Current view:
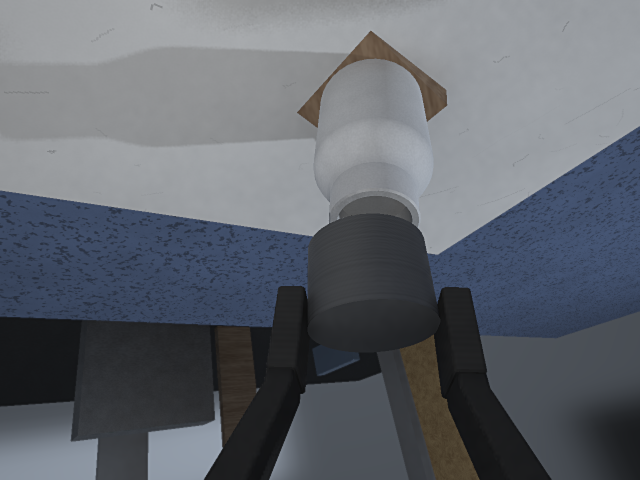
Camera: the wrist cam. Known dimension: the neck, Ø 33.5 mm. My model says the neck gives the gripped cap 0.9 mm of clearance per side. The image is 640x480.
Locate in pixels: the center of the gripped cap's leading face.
[365, 249]

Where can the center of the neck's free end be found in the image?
[374, 223]

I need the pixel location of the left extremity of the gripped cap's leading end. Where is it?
[308, 254]

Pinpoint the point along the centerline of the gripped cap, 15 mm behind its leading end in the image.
[369, 288]

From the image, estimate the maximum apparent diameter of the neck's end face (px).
88 px

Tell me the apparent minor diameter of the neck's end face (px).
60 px

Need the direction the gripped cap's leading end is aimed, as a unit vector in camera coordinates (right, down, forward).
[-0.02, -0.82, 0.57]

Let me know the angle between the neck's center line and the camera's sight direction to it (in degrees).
47°

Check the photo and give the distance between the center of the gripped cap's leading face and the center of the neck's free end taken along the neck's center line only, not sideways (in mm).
13.9 mm

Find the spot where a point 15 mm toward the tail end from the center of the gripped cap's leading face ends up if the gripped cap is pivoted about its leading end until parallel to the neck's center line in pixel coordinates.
[366, 286]

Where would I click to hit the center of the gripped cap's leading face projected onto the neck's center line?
[375, 252]

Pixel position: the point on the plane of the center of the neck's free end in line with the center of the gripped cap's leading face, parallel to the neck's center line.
[365, 220]

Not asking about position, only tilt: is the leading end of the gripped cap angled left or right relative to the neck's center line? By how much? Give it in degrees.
Left, 4°

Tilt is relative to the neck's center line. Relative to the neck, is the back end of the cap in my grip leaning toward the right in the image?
Yes

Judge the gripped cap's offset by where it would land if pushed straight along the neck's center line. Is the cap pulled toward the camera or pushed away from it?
pulled

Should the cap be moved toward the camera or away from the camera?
away from the camera

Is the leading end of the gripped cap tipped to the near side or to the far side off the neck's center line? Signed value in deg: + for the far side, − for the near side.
-5
